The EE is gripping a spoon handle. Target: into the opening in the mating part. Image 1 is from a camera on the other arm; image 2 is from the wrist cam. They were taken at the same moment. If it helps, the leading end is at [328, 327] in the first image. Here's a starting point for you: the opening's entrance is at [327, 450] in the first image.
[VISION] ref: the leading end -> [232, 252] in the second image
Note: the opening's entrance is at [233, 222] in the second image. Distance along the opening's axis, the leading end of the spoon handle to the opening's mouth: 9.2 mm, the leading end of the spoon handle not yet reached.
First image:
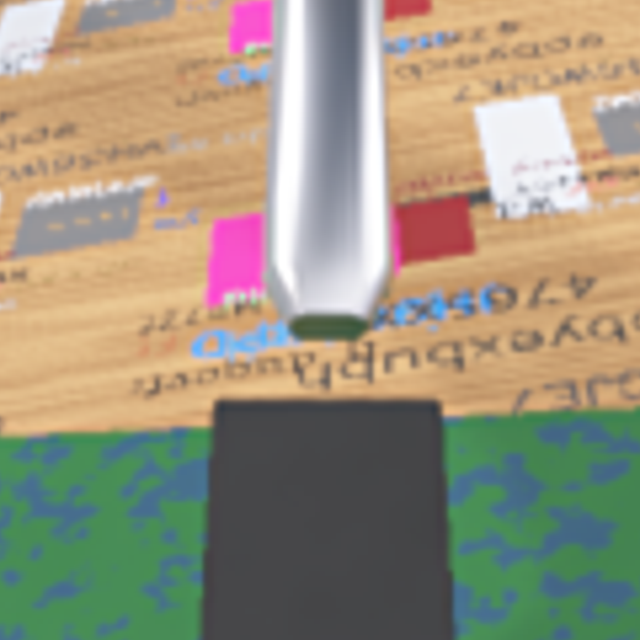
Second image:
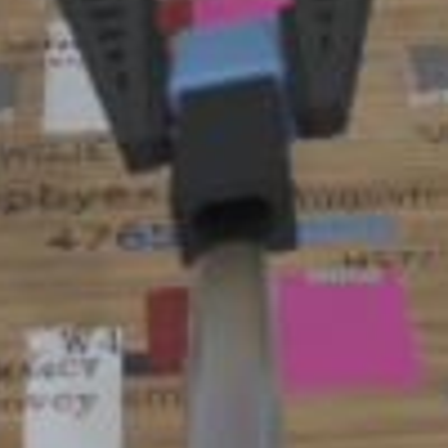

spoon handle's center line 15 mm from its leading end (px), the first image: [328, 165]
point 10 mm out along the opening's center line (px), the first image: [327, 324]
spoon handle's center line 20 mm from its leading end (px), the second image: [233, 343]
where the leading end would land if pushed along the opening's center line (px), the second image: [232, 218]
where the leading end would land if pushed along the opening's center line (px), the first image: [328, 443]
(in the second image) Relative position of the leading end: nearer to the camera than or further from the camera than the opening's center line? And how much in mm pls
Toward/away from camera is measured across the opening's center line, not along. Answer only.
nearer, 1 mm
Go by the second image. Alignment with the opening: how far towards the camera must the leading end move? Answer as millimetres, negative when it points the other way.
-1
